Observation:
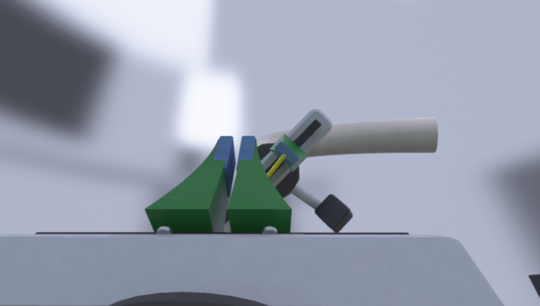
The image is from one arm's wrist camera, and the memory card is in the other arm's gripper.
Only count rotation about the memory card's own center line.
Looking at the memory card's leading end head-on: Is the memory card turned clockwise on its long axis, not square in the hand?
no

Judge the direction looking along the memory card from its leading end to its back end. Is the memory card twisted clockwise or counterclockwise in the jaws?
counterclockwise
